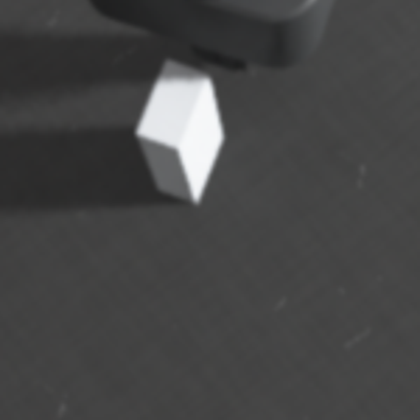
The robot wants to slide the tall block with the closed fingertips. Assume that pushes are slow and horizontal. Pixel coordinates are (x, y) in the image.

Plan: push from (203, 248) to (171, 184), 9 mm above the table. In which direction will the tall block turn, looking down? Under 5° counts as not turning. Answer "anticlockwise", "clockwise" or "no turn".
clockwise

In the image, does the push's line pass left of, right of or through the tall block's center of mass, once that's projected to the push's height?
Left of it

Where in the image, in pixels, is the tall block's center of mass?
(182, 135)
